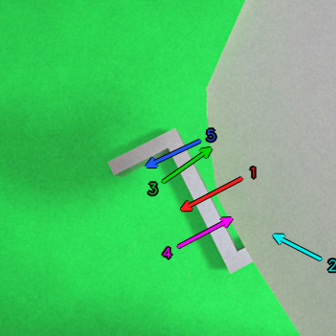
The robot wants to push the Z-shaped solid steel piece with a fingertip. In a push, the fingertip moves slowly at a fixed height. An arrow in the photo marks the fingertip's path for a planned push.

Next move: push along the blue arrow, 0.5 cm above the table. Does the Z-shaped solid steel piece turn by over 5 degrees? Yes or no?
Yes
